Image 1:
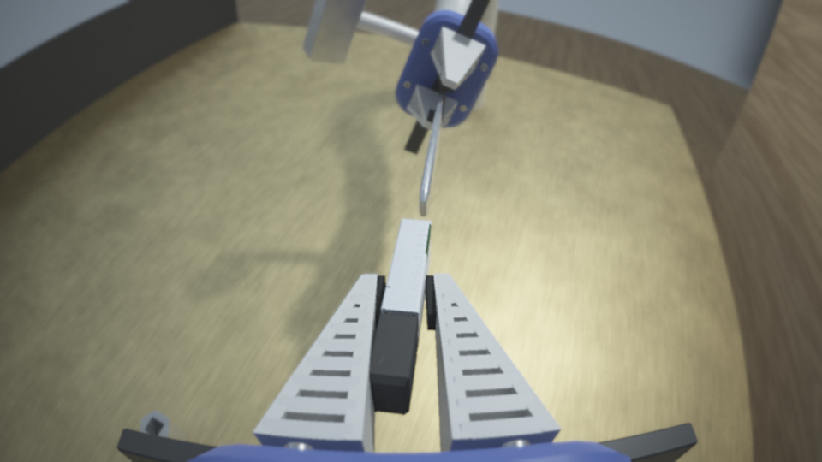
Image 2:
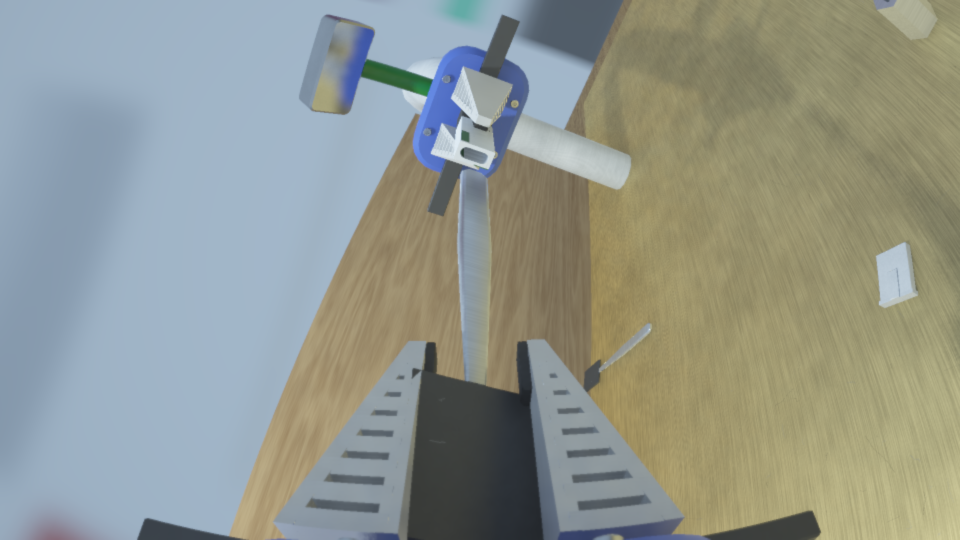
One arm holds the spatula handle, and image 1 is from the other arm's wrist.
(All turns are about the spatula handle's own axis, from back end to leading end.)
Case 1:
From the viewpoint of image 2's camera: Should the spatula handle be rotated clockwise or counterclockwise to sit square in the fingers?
Counterclockwise
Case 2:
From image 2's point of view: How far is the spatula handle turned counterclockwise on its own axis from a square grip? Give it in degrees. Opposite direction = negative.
-21
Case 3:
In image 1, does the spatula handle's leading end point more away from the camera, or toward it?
Toward
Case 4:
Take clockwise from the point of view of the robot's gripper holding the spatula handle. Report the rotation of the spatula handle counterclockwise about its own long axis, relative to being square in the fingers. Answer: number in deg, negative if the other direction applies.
-21
